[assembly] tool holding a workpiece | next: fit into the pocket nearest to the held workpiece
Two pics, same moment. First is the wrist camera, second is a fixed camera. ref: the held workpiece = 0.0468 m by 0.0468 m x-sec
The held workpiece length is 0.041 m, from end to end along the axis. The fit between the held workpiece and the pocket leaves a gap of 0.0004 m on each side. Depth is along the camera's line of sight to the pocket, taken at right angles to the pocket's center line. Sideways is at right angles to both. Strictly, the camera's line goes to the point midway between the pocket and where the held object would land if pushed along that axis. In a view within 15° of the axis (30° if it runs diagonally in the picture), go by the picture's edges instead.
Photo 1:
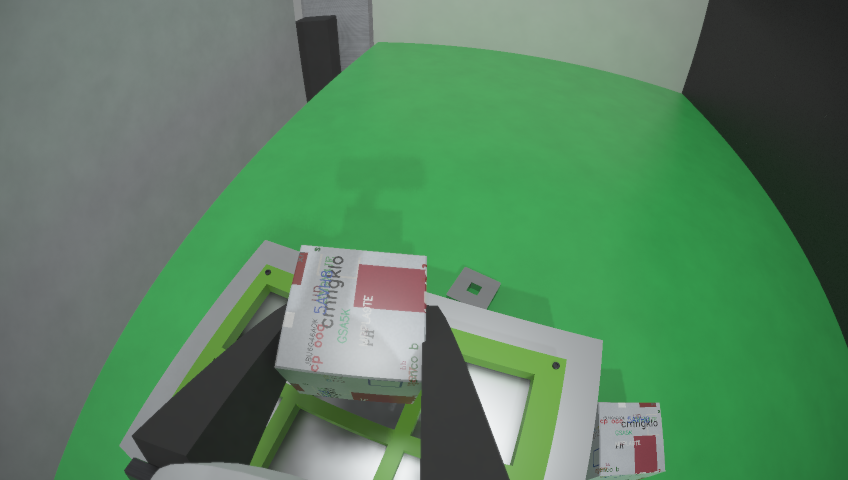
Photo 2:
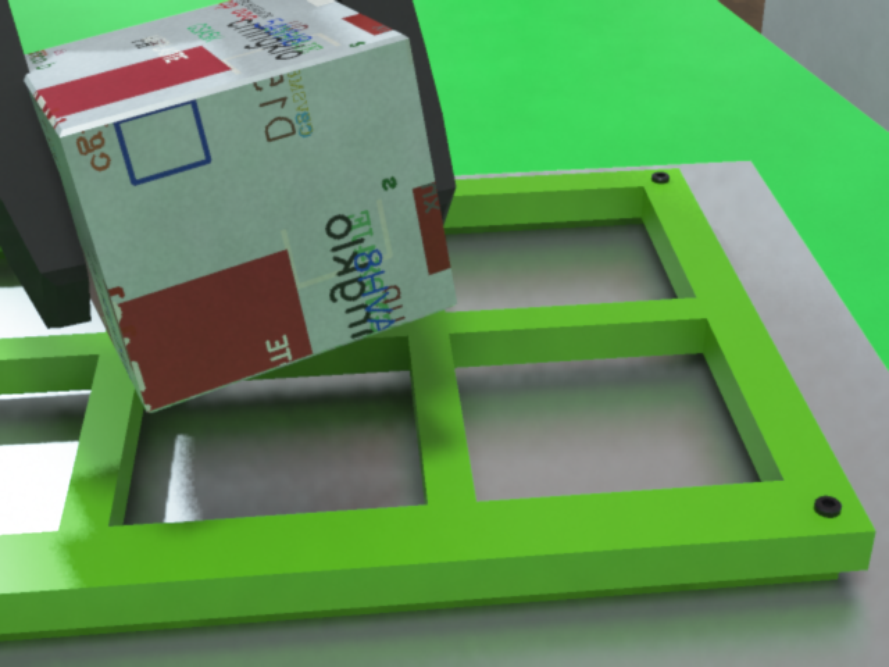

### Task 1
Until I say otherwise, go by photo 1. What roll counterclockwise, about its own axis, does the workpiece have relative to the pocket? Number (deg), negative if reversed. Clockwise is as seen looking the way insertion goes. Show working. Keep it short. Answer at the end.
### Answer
Across its bottom, its midline runs from (308, 341) to (412, 351)
Matched to the pocket, that would run from (314, 326) to (409, 367)
So it's rolled about 19° counterclockwise
=> 19
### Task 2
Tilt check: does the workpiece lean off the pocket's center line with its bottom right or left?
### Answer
left
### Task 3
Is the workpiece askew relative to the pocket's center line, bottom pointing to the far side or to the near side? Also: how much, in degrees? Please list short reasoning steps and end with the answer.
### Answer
Bottom at (360, 347)
30 mm back along its center line: (357, 320)
If it were straight, that would be at (349, 310)
The difference has a component of 11.4 px to the near side
At about 2.33 px/mm, that's 11.4 / 2.33 = 4.9 mm
Its back end leans asin(4.9 / 30) = 9° that way, so its bottom points to the far side
=> far side, 9°
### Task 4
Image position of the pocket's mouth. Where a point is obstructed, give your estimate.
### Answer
(367, 368)
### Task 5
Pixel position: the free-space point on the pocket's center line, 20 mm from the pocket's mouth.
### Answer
(361, 350)
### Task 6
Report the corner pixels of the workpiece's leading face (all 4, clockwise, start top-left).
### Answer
(316, 296), (414, 304), (411, 402), (301, 392)
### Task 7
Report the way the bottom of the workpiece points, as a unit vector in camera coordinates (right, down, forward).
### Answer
[-0.12, 0.59, 0.80]
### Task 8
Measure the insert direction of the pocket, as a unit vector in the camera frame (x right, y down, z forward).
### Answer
[-0.02, 0.70, 0.72]
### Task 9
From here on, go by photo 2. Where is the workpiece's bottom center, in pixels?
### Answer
(262, 301)
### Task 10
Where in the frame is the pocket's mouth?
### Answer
(272, 421)
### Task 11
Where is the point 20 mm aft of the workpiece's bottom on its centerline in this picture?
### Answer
(231, 183)
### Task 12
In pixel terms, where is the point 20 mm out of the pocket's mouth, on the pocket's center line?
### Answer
(262, 318)
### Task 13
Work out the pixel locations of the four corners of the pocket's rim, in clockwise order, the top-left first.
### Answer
(141, 351), (408, 335), (428, 504), (108, 526)
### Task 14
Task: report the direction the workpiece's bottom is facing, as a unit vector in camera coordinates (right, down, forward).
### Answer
[0.16, 0.87, 0.46]
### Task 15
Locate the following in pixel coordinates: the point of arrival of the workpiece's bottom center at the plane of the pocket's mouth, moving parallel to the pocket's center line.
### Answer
(274, 421)
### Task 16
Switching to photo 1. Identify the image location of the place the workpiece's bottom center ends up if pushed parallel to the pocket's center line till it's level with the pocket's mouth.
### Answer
(366, 368)
